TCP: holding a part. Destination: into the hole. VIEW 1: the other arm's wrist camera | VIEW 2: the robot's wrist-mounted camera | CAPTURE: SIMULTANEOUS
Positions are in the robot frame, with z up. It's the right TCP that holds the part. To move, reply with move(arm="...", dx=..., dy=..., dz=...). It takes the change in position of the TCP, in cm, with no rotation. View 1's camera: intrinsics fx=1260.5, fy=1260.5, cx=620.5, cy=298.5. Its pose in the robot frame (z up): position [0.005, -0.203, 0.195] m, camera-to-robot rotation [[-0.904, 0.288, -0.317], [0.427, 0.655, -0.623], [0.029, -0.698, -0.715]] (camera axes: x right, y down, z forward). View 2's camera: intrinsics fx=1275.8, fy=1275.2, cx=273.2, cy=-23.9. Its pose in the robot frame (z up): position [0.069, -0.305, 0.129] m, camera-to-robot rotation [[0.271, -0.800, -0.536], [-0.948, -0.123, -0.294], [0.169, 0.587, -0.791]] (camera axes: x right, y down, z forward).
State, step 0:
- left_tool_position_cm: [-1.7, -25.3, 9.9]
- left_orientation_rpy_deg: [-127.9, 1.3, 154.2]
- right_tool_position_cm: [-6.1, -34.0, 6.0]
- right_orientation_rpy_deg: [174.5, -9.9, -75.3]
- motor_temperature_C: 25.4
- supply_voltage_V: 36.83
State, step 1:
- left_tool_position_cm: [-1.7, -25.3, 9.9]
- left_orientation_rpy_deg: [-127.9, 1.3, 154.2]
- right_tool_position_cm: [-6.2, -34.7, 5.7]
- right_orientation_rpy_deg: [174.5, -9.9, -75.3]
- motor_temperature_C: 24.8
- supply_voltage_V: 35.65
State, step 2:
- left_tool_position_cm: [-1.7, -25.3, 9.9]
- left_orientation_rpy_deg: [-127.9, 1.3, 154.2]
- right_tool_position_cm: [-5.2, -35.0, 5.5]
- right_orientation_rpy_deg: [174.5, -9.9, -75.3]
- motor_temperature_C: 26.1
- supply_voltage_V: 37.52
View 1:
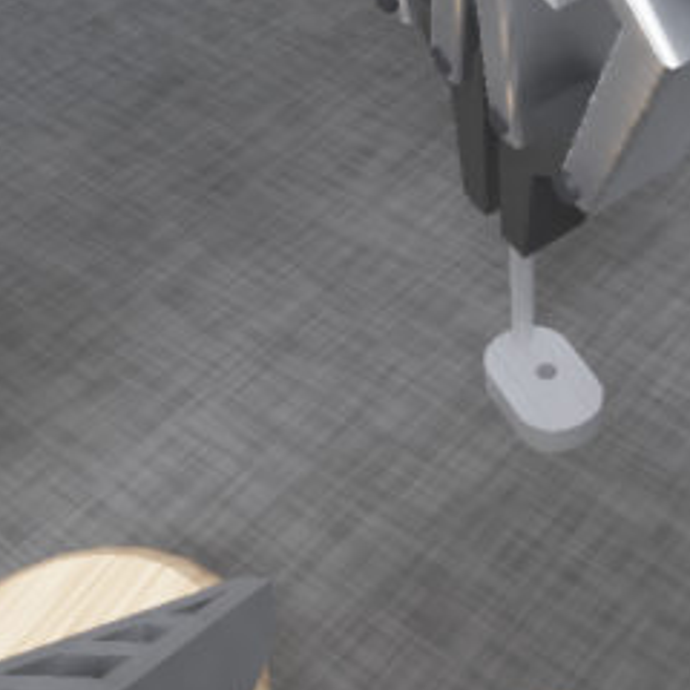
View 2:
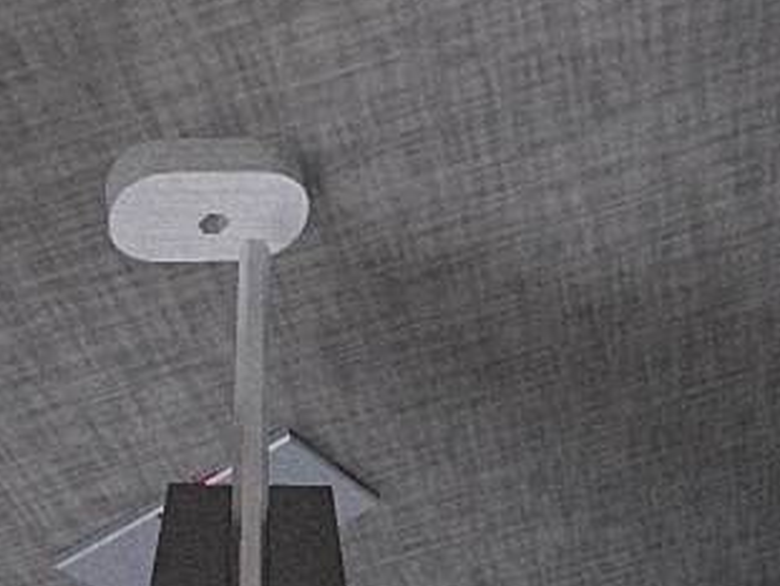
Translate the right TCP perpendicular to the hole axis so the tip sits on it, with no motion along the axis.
move(arm="right", dx=-0.3, dy=0.4, dz=0.0)
